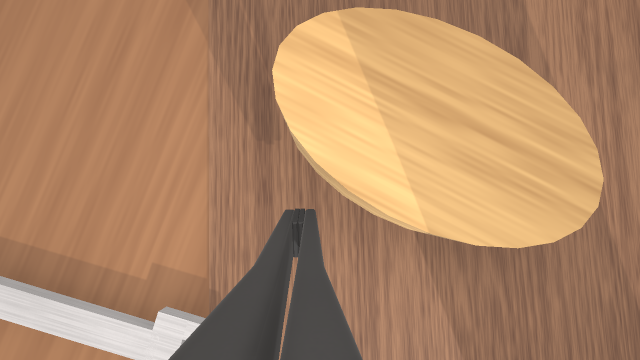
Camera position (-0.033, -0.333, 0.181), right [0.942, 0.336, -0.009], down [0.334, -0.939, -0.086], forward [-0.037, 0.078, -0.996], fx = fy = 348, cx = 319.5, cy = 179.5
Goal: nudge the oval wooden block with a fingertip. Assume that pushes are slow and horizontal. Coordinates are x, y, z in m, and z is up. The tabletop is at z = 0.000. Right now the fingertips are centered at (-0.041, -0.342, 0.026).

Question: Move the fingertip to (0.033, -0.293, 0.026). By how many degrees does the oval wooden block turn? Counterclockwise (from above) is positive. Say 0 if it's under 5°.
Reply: 33

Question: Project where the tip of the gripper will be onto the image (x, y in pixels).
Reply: (493, 174)

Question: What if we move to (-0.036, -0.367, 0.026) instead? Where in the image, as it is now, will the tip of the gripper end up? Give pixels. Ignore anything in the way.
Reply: (291, 283)

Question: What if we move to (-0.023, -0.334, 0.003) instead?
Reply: (342, 219)
